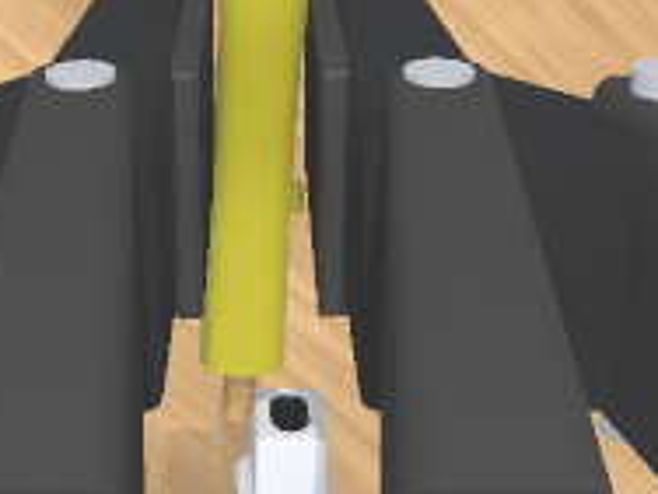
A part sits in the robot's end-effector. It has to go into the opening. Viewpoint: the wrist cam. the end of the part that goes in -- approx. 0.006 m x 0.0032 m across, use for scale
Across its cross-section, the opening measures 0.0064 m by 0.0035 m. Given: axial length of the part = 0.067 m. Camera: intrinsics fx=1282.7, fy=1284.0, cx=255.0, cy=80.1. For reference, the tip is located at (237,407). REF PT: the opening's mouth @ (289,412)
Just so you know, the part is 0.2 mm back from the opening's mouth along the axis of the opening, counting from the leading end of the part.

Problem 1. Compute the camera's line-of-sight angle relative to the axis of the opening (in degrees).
57°
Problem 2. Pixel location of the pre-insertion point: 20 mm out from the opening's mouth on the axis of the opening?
(296,243)
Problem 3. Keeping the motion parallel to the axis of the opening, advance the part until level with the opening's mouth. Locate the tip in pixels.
(237,408)
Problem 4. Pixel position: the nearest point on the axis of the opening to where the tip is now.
(289,411)
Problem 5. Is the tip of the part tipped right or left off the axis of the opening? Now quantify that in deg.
Left, 2°
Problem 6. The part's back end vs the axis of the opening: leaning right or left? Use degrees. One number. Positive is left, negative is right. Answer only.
-2
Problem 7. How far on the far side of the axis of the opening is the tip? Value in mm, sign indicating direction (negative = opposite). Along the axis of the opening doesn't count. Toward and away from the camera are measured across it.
+0.3
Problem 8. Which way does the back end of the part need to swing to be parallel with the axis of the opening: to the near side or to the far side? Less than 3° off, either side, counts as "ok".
ok
